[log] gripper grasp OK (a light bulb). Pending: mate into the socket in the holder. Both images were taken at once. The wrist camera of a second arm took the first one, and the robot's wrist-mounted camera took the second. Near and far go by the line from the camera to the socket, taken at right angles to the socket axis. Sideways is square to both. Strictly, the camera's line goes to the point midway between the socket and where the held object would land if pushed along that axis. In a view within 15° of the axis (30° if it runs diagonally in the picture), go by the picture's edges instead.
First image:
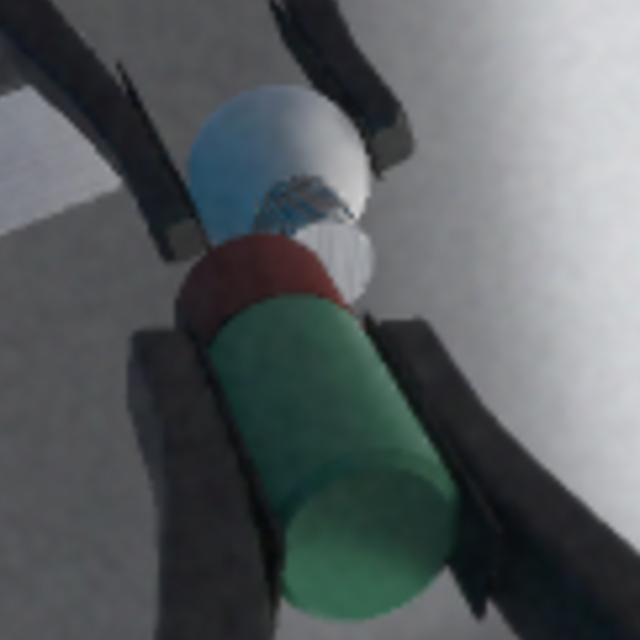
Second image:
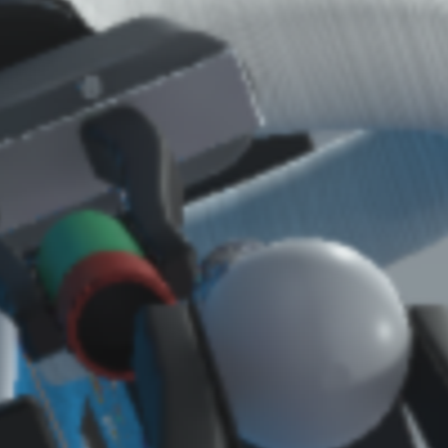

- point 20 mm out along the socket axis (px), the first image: [212, 224]
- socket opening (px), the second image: [124, 327]
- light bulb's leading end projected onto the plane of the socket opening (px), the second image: [199, 244]
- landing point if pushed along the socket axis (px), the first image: [380, 364]
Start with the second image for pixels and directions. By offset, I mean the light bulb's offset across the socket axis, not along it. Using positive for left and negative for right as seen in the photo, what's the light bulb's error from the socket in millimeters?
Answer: -10.0 mm
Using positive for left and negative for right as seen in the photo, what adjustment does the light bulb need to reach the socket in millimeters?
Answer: +10.0 mm
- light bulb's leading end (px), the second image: [237, 286]
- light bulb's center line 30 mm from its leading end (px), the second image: [314, 358]
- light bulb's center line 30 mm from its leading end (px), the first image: [271, 164]
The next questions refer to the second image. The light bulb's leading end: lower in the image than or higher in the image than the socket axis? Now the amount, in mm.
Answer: higher, 11.2 mm
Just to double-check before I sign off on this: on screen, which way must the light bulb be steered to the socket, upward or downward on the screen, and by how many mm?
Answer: Downward, 11.2 mm
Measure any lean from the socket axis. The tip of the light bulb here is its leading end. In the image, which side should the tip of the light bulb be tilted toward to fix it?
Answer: Right
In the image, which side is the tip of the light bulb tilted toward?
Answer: Left
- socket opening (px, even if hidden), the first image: [253, 306]
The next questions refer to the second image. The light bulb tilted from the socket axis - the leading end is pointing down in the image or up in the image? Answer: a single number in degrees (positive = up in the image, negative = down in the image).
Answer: 0
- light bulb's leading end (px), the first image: [322, 268]
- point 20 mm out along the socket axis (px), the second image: [148, 371]
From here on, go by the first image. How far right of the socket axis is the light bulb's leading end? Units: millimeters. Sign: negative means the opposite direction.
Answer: 8.0
